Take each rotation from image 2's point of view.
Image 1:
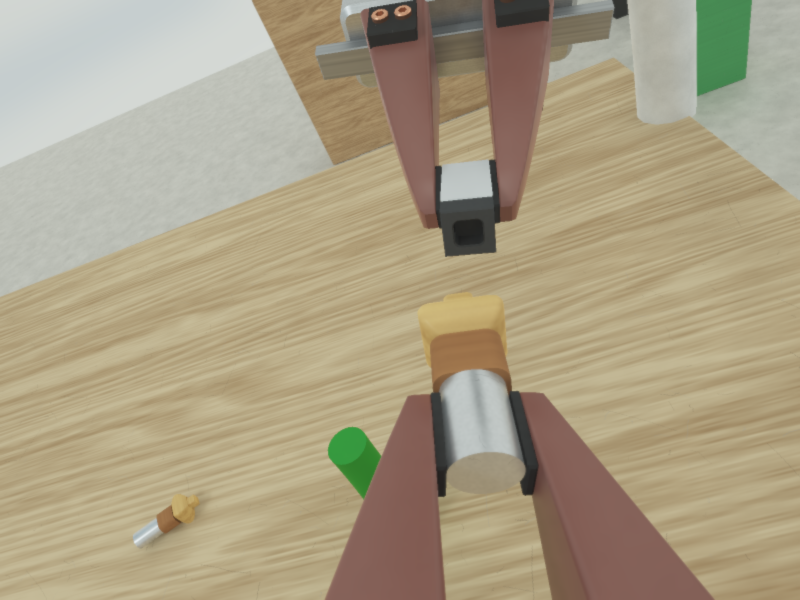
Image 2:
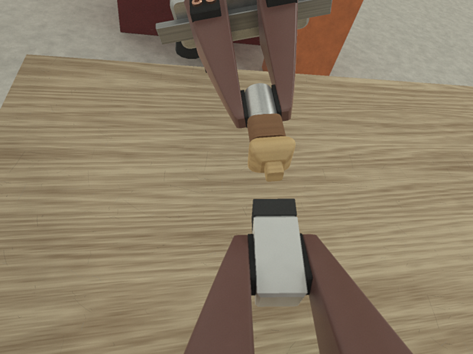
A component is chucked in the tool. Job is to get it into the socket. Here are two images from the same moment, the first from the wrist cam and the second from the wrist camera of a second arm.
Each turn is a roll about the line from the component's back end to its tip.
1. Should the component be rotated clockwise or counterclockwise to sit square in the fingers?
Counterclockwise
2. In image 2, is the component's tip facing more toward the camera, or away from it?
Toward
